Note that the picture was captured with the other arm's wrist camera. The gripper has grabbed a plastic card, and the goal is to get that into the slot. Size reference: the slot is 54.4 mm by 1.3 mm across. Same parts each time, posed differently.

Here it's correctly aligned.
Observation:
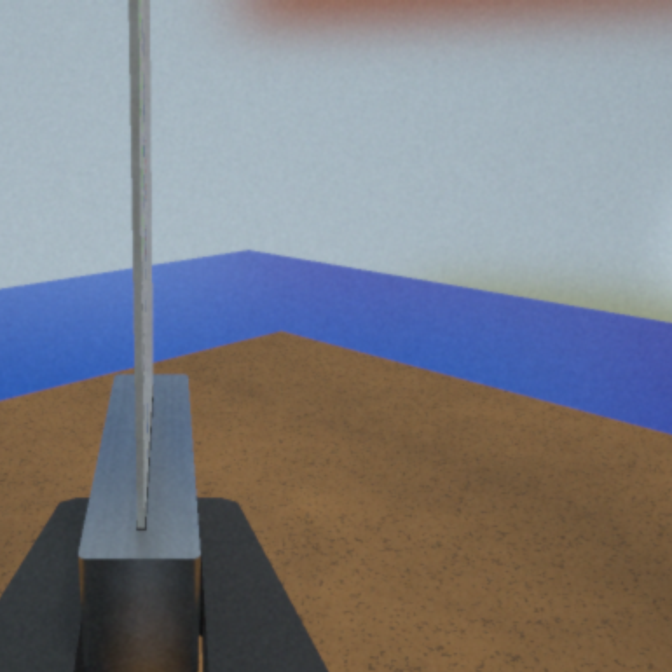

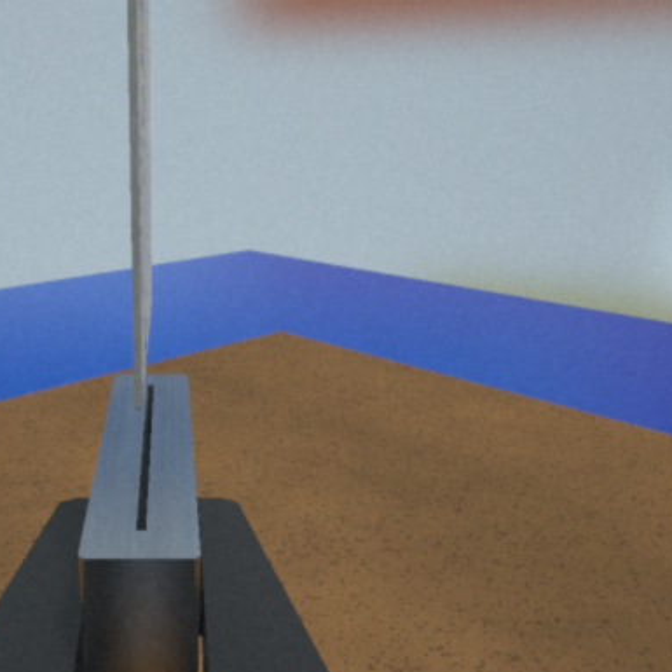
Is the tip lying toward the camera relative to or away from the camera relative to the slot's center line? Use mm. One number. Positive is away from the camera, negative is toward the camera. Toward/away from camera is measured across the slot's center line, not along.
0.1

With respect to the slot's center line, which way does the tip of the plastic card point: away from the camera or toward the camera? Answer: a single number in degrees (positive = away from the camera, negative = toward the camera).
0

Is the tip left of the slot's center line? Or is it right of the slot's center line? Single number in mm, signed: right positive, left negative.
-0.1
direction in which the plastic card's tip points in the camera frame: [0.00, 0.93, 0.37]

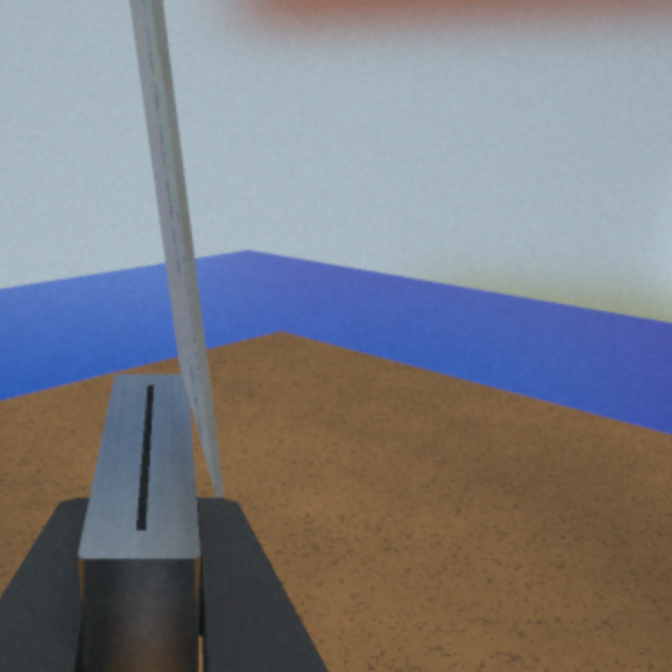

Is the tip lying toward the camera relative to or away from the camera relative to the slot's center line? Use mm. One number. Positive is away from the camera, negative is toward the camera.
-3.9

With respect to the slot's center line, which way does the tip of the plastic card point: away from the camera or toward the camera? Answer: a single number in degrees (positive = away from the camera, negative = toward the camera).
-1

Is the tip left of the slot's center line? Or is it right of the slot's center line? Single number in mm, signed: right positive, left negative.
7.5
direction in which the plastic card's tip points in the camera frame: [0.14, 0.93, 0.35]
